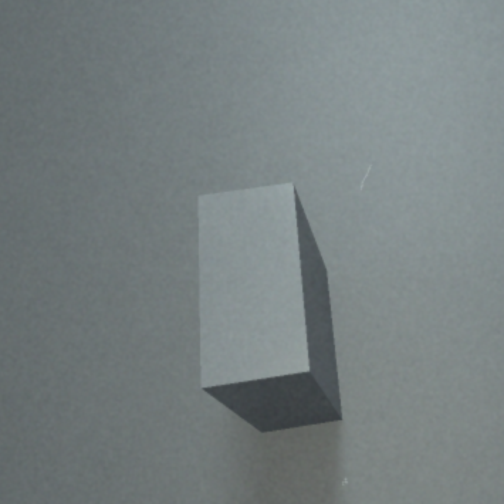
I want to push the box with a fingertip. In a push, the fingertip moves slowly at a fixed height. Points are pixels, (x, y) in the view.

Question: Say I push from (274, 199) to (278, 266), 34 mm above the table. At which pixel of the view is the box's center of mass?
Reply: (276, 317)

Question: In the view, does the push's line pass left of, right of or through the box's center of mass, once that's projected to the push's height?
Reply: Through it

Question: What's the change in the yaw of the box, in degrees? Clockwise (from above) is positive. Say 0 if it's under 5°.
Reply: 0
